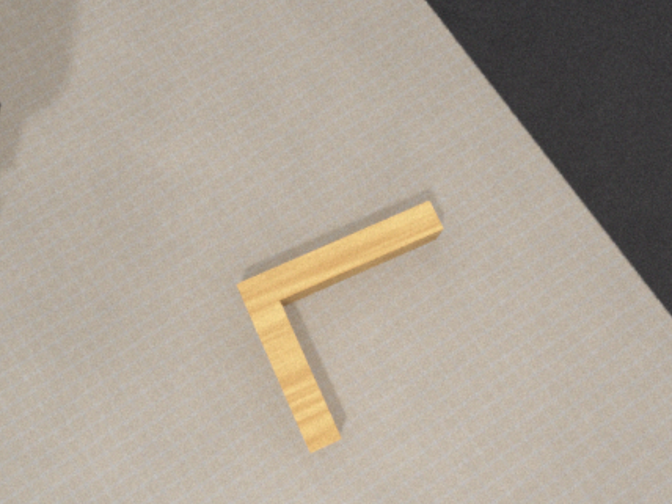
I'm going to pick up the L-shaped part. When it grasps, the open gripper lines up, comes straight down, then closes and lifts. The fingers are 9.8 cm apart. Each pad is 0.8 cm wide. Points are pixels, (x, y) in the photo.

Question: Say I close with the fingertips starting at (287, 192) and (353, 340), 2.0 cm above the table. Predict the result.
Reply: It's held firmly, and lifts cleanly.
